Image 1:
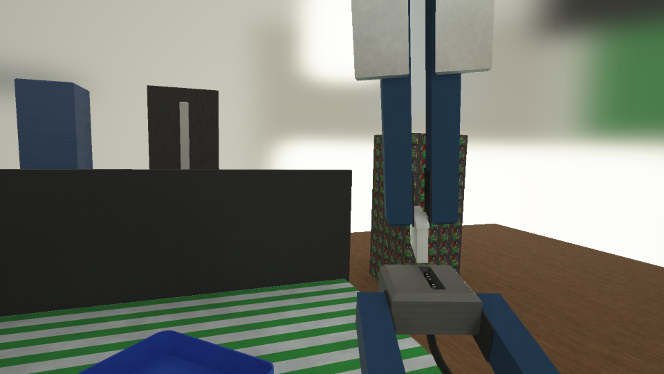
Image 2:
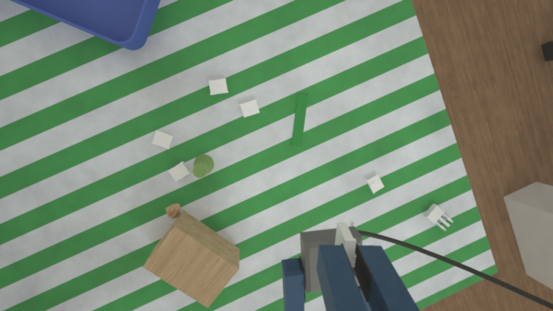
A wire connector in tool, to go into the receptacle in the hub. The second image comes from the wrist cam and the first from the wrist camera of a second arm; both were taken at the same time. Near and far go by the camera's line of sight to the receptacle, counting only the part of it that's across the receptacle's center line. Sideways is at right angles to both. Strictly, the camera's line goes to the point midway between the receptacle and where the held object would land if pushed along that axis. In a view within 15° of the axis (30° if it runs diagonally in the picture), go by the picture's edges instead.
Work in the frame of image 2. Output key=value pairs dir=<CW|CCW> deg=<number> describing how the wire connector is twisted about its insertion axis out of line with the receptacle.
dir=CW deg=5
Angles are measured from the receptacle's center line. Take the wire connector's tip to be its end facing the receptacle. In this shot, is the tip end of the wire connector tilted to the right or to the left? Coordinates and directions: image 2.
It's tilted to the right.
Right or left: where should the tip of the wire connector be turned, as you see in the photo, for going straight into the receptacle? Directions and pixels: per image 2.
left
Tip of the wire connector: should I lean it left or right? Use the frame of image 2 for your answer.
Left.
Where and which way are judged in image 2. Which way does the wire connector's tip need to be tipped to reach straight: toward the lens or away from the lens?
Away from the lens, by 2°.
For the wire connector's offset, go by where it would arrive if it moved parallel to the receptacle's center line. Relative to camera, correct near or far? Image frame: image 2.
Far
